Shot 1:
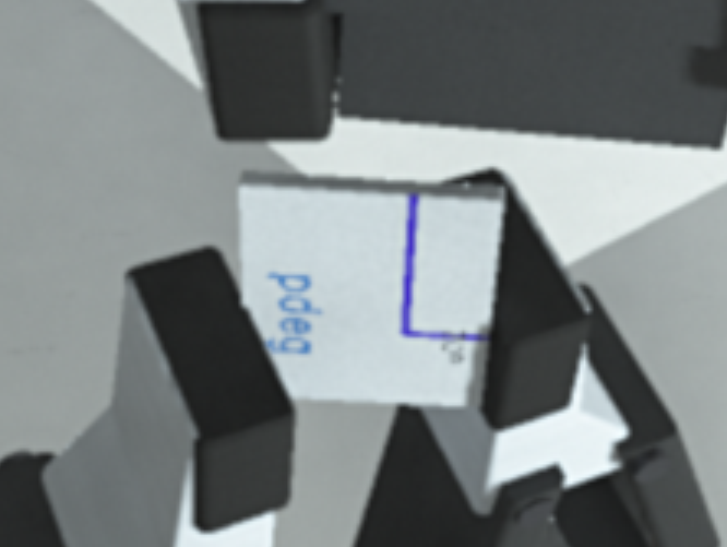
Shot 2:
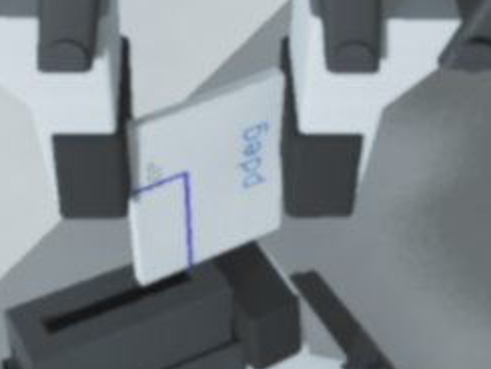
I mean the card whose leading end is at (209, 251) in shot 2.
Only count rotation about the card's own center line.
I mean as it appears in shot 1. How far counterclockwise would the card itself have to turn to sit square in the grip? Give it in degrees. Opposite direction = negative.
27

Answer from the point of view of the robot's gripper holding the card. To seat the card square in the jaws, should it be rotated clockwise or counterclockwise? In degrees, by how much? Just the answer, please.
27 degrees clockwise
